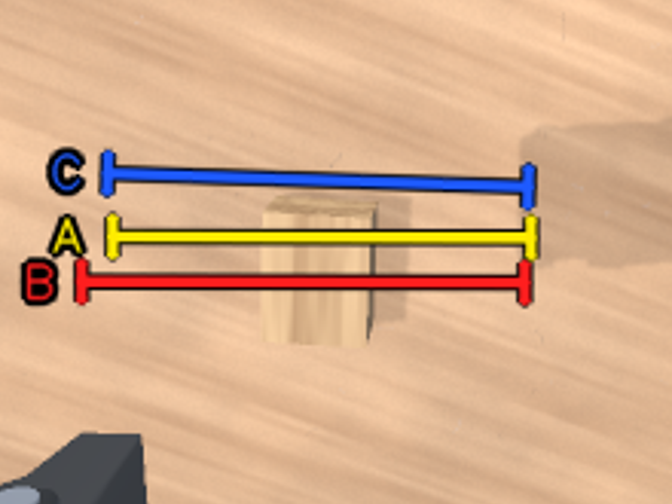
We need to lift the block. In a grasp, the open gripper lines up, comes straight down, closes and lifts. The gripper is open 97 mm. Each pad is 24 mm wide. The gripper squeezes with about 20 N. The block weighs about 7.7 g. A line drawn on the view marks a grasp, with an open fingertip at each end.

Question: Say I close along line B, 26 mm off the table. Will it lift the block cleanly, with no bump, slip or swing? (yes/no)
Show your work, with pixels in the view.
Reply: Open fingertips: (81, 281) and (524, 282)
Way in: clear.
Between the pads: nothing. They close 8 mm short of it.
Answer: no
